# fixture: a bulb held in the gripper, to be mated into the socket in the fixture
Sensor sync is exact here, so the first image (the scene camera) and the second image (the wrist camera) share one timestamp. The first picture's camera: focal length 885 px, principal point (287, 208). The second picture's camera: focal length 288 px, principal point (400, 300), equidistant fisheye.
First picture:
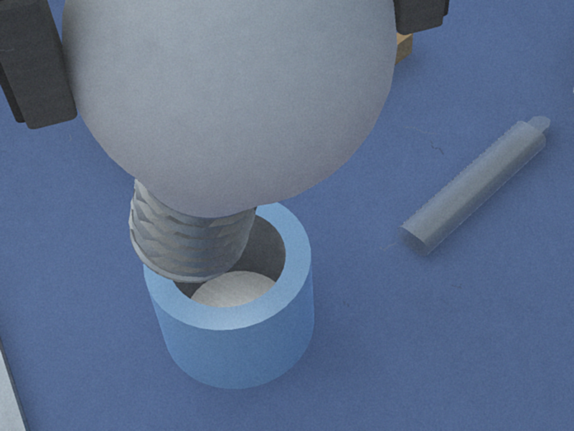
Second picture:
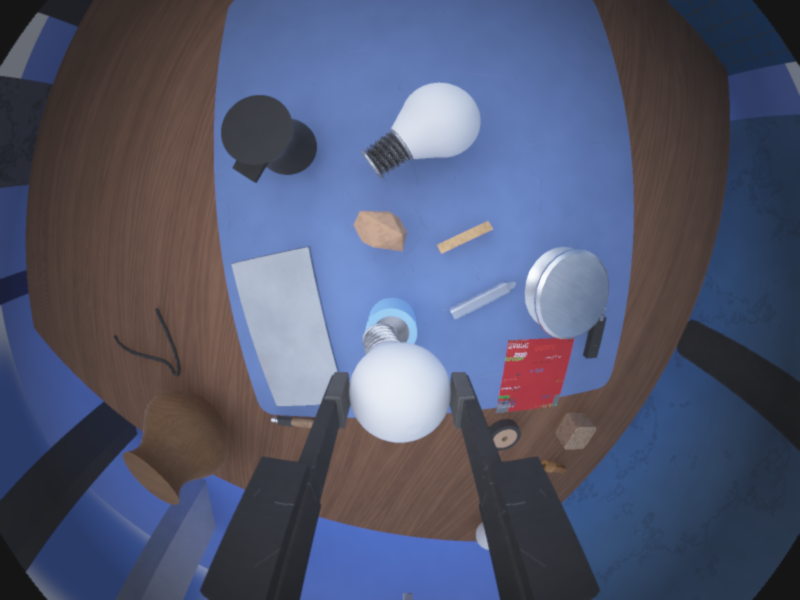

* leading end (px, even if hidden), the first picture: (187, 234)
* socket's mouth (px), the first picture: (227, 256)
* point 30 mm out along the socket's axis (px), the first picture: (211, 171)
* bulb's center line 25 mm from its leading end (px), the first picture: (203, 165)
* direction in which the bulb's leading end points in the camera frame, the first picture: [-0.22, 0.56, 0.80]
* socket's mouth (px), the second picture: (391, 333)
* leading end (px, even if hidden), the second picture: (380, 338)
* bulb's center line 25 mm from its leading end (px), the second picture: (387, 358)
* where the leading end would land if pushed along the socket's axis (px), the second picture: (381, 332)
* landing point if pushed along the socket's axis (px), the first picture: (194, 263)
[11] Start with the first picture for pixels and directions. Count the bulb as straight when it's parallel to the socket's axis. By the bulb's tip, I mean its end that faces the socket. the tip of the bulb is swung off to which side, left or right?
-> left
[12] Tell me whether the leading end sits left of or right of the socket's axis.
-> left
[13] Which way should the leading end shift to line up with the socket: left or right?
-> right
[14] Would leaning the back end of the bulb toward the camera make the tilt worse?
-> Yes
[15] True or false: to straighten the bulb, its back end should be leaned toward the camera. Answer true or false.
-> false
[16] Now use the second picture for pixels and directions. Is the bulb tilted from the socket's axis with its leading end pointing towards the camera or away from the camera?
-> towards
